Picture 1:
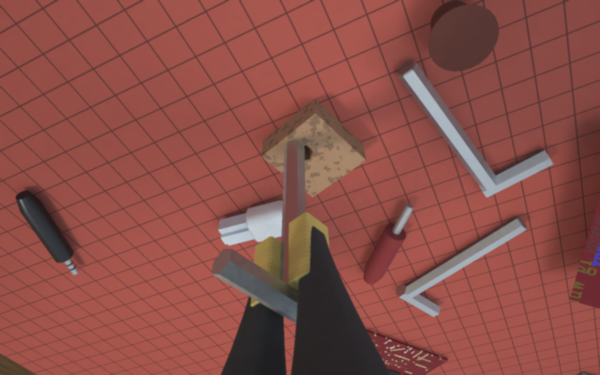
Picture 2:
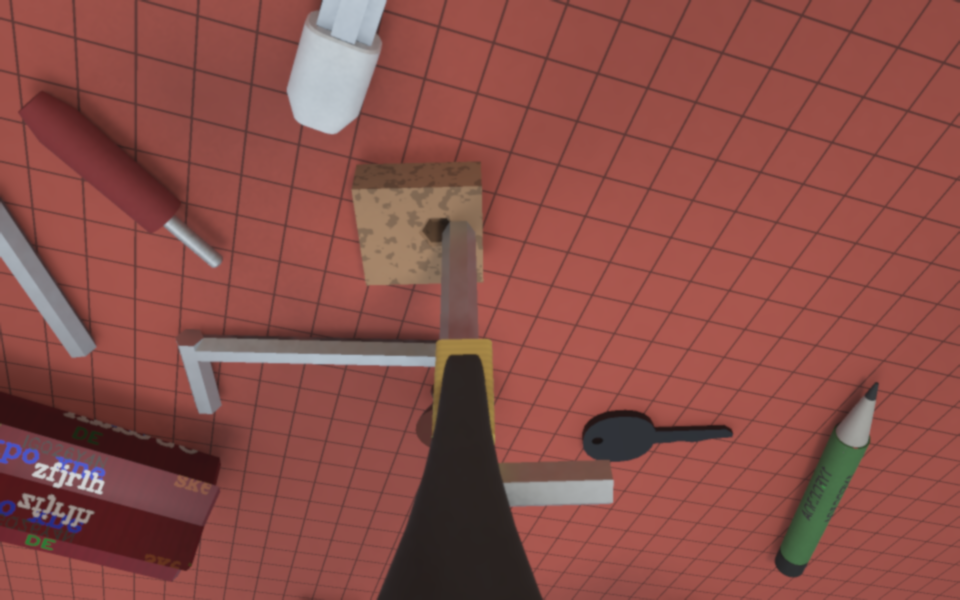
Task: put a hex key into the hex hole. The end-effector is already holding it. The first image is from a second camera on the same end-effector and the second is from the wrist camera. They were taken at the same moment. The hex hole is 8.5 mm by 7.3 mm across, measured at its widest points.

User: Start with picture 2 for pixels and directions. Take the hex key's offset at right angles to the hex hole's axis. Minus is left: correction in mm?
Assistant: -5.0 mm
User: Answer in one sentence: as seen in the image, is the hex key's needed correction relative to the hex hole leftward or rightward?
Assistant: Its needed correction is leftward.
